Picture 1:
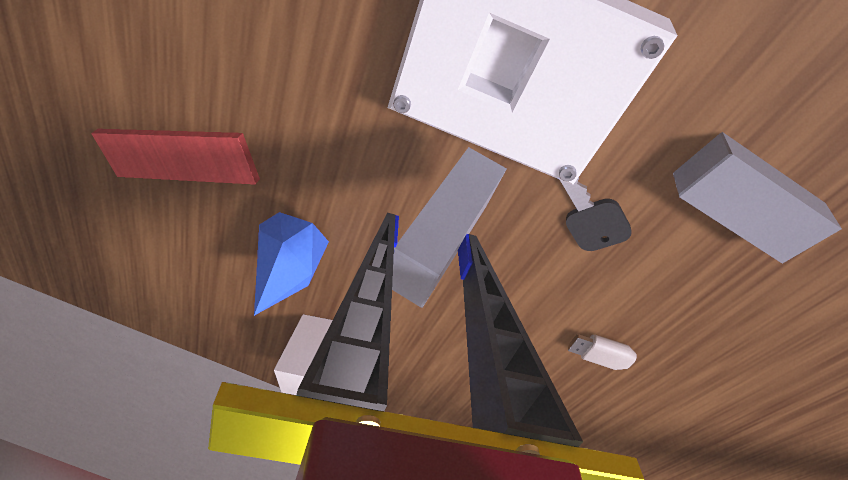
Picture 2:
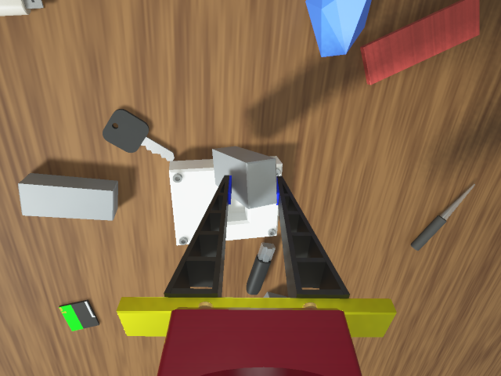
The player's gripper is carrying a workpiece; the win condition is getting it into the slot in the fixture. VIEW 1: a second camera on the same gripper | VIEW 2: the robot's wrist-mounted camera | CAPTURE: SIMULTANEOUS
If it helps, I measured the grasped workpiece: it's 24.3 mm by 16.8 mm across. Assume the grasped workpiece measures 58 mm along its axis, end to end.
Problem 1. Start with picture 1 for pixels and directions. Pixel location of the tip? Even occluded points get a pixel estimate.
x=478, y=177

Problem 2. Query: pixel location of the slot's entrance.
x=501, y=65

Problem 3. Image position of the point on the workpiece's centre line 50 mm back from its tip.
x=419, y=264

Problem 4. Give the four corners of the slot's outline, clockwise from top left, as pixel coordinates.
x=492, y=20, x=541, y=42, x=509, y=106, x=464, y=87

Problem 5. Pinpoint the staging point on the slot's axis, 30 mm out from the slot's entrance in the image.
x=491, y=103

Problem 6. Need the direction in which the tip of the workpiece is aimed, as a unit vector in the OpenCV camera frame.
[0.47, -0.67, 0.57]

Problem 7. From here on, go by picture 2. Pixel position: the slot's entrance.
x=236, y=208

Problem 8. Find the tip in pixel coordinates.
x=225, y=165

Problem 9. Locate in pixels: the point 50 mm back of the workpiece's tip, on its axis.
x=256, y=180

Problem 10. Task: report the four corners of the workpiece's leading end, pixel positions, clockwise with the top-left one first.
x=212, y=149, x=234, y=147, x=236, y=179, x=215, y=183

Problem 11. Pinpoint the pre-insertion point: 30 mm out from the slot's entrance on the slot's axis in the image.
x=243, y=230

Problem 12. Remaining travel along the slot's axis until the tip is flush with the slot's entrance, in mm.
10.0 mm

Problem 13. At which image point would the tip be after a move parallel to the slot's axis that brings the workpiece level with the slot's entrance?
x=223, y=159

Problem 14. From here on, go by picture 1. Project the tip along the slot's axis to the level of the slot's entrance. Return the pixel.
x=481, y=163

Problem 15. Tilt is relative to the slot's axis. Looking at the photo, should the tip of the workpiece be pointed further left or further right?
It should be pointed further left.

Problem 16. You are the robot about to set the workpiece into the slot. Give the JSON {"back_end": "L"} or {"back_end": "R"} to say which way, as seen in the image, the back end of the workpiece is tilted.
{"back_end": "L"}

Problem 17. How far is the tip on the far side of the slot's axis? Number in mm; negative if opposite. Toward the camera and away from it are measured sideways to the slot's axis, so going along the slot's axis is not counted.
42.0

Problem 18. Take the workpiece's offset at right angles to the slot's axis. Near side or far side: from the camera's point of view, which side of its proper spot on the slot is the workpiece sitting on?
Far side

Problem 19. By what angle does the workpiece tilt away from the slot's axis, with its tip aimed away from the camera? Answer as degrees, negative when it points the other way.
-9.4

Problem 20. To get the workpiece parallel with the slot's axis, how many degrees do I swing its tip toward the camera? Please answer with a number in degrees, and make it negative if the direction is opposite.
-9.4
